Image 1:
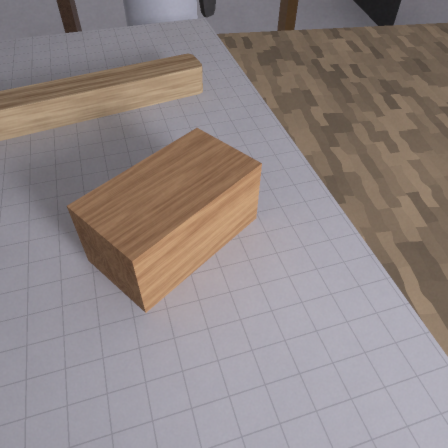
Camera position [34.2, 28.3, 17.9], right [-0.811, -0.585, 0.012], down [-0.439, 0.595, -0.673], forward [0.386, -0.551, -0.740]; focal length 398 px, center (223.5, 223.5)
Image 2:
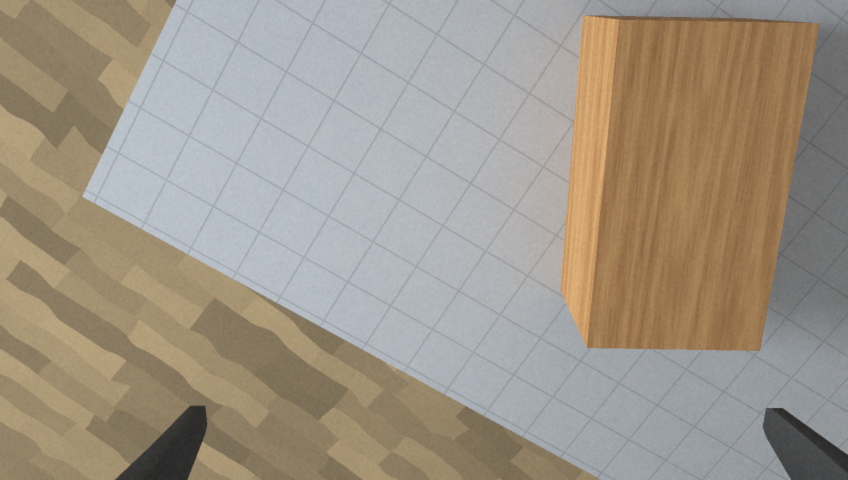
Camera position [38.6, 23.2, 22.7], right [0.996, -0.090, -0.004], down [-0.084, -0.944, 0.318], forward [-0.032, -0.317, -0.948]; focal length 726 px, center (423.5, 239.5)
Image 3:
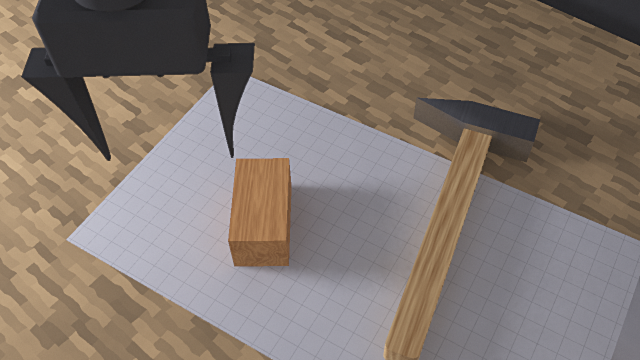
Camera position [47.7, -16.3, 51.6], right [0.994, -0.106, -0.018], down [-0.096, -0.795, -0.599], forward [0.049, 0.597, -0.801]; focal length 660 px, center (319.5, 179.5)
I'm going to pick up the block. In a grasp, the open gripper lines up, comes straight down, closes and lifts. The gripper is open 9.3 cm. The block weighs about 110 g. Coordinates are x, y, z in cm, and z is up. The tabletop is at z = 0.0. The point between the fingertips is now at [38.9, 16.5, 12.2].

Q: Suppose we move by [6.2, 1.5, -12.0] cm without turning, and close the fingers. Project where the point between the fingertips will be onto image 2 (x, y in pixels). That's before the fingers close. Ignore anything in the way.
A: [649, 149]

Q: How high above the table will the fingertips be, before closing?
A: 0.2 cm

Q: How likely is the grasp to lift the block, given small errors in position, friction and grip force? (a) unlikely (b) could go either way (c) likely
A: c
